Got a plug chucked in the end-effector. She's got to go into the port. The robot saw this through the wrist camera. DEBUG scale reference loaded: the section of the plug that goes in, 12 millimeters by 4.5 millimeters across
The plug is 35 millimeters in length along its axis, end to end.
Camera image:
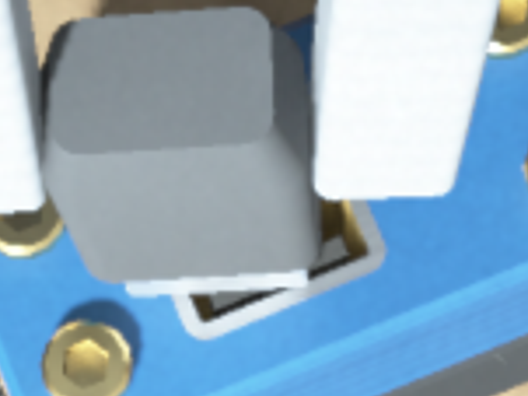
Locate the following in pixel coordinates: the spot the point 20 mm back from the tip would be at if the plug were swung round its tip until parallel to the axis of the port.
(206, 174)
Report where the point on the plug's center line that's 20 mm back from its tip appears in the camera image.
(188, 167)
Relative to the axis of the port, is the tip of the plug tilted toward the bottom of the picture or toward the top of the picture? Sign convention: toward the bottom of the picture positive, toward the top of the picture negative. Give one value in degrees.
1
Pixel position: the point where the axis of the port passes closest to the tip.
(272, 256)
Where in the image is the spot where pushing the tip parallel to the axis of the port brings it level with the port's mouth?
(217, 261)
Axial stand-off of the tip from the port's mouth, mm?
Can't tell exactly from nearly end-on: probably 0 to 11 mm. A side view would settle it.
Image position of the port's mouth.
(272, 257)
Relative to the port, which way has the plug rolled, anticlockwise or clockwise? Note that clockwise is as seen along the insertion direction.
Clockwise
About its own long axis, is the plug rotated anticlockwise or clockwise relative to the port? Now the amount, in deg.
20 deg clockwise
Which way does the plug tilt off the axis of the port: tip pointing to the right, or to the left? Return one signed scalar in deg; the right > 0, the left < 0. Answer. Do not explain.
3
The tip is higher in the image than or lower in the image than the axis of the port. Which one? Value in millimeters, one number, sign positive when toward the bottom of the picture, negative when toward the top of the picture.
0.2
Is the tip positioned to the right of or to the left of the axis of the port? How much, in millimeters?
3.7 mm left
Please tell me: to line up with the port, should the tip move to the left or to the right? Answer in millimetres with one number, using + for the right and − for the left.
3.7
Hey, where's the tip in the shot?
(217, 259)
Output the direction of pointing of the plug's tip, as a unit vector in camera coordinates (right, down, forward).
[0.11, 0.11, 0.99]
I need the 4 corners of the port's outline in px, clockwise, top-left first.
(174, 260), (344, 190), (371, 254), (201, 325)
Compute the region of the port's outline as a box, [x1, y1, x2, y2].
[174, 190, 371, 325]
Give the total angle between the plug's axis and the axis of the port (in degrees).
3
